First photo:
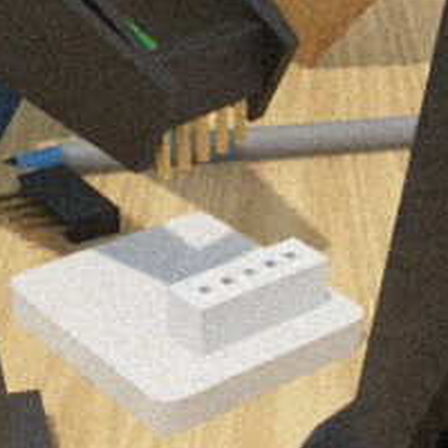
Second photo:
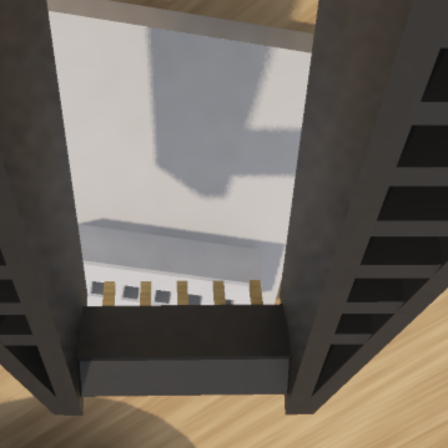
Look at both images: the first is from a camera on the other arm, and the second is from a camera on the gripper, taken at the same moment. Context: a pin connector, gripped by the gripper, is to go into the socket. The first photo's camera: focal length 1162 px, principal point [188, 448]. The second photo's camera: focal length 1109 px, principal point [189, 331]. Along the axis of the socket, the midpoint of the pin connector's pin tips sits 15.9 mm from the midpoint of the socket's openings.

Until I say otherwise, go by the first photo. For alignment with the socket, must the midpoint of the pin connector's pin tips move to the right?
yes
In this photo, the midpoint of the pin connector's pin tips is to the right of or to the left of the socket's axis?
left
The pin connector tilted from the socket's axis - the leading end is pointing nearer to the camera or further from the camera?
nearer
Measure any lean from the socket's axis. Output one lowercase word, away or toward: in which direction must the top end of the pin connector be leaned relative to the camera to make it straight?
toward
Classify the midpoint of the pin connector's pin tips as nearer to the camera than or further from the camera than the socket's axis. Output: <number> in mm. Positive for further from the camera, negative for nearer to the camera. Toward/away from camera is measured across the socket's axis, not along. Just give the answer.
+11.6
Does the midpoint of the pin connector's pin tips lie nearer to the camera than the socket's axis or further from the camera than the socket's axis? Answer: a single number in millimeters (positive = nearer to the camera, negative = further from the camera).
-11.6
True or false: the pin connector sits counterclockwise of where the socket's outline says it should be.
True.
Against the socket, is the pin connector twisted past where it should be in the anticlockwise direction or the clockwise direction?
anticlockwise
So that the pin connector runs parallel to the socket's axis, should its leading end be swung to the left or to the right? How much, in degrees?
left, 3 degrees
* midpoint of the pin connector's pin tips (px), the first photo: [203, 160]
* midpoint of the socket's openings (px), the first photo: [249, 270]
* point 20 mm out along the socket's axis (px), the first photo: [254, 167]
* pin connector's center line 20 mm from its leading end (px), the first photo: [200, 47]
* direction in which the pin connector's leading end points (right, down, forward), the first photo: [0.04, 0.82, 0.57]
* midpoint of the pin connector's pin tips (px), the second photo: [182, 285]
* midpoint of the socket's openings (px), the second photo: [162, 297]
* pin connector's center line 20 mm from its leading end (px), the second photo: [184, 370]
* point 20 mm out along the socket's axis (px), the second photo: [161, 380]
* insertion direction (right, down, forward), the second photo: [-0.01, -0.63, 0.78]
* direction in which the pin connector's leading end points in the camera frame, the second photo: [-0.02, -0.57, 0.82]
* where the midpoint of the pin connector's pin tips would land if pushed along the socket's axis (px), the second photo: [182, 222]
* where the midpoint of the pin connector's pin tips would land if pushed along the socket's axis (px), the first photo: [202, 238]
